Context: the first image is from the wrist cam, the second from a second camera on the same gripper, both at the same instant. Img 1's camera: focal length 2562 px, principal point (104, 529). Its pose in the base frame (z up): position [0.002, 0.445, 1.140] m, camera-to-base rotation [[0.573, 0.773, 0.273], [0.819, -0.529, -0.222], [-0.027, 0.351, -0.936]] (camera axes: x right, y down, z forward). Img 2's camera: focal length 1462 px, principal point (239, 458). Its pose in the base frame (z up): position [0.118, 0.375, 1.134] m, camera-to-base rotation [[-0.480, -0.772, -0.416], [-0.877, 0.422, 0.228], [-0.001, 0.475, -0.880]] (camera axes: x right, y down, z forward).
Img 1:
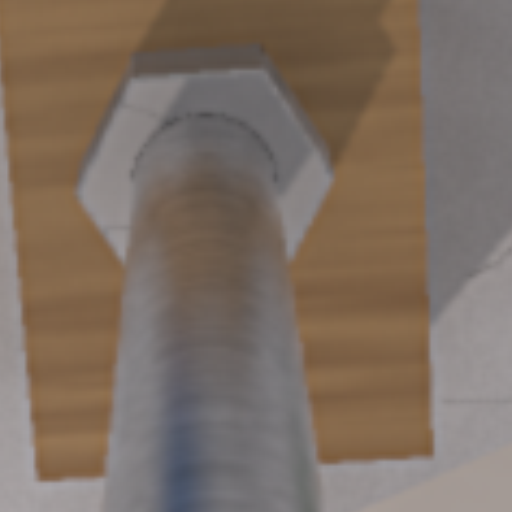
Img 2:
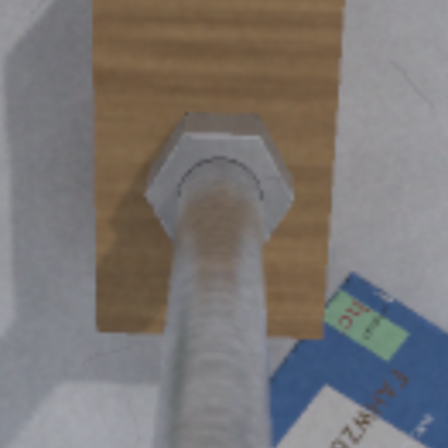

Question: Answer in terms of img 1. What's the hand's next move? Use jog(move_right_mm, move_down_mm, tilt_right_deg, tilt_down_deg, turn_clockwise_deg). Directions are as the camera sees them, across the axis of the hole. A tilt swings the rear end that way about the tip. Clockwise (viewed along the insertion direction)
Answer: jog(0.0, 0.1, 0, 0, 0)
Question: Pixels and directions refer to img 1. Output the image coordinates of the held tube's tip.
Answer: (204, 185)
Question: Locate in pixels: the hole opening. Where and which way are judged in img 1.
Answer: (204, 186)
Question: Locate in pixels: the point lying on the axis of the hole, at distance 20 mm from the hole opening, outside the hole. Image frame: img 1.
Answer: (206, 235)
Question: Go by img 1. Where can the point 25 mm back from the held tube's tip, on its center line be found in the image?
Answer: (206, 247)
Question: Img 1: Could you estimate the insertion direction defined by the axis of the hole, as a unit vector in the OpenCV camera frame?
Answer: [0.03, -0.35, 0.94]
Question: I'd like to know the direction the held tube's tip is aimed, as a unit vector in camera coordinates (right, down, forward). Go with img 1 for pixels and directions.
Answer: [0.03, -0.34, 0.94]
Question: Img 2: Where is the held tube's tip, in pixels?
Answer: (219, 199)
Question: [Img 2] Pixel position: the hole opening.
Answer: (219, 198)
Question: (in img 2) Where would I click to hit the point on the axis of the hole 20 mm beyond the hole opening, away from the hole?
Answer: (218, 238)
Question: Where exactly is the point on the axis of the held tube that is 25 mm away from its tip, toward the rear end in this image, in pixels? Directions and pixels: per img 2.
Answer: (218, 251)
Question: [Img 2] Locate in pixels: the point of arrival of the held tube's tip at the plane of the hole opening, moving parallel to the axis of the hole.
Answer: (219, 199)
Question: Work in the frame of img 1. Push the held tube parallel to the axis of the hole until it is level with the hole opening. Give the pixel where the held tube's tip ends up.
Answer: (204, 185)
